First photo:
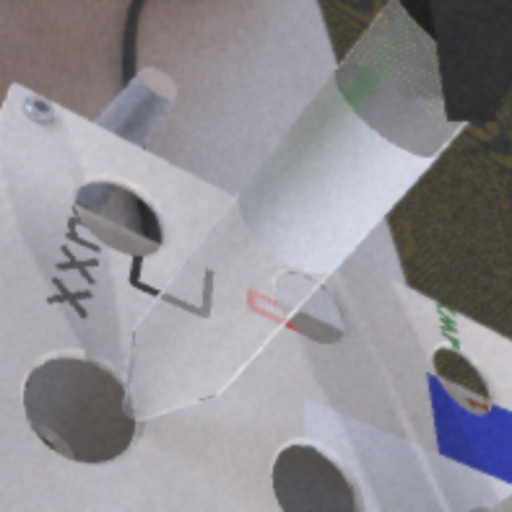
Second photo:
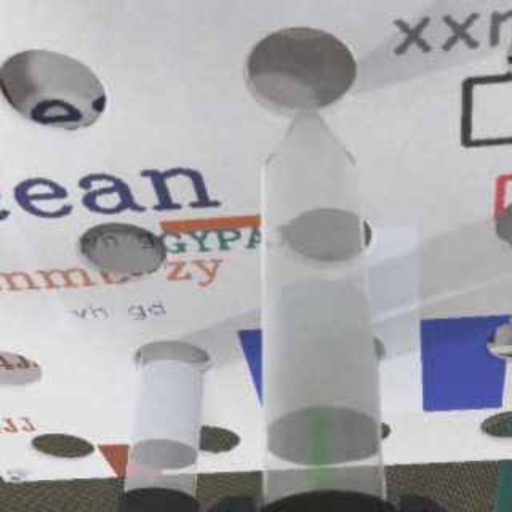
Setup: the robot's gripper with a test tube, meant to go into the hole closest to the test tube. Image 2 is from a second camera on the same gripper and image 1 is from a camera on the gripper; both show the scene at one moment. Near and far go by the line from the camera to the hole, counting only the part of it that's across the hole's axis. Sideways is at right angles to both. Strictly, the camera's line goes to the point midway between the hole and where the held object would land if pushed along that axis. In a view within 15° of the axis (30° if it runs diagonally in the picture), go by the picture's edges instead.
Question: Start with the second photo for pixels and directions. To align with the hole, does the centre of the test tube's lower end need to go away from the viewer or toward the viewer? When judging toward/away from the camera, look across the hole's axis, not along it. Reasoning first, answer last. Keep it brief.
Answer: The second photo: tip at (307, 116), hole at (302, 75)
The first photo: tip at (135, 409), hole at (85, 404)
Let g be the gap along the axis, d the offset away from the second photo's camera, and s the offset to the right in the second photo
s ≈ 1.0 mm
In the second photo it looks 6.3 mm out along the axis: 0.66 g + 0.75 d = 6.3
In the first photo it looks 5.7 mm across the axis (right is positive): 0.95 d - 0.3 s = 5.7
Solving: g = 2.4 mm, d = 6.3 mm
Answer: Toward
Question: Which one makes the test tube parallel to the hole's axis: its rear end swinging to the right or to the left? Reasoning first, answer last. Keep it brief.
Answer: Tip at (307, 116)
50 mm back along its center line: (319, 374)
If it were straight, that would be at (303, 382)
The difference has a component of 15.5 px to the right
At about 7.47 px/mm, that's 15.5 / 7.47 = 2.1 mm
Its rear end leans asin(2.1 / 50) = 2° that way, so its tip points to the left
Answer: Left
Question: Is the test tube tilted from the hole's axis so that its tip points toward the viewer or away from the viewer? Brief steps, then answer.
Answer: If it were straight, the test tube would be seen about 44° from end-on
It's seen about 41° from end-on
Its rear end leans 44 - 41 = 3° toward the viewer, so its tip points away from the viewer
Answer: Away
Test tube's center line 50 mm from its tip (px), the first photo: (339, 168)
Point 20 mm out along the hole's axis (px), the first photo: (159, 323)
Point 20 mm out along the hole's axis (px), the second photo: (300, 170)
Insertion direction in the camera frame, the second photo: [0.00, -0.86, 0.51]
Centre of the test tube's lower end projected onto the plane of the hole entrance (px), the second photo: (307, 106)
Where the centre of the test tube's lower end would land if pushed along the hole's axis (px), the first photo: (126, 418)
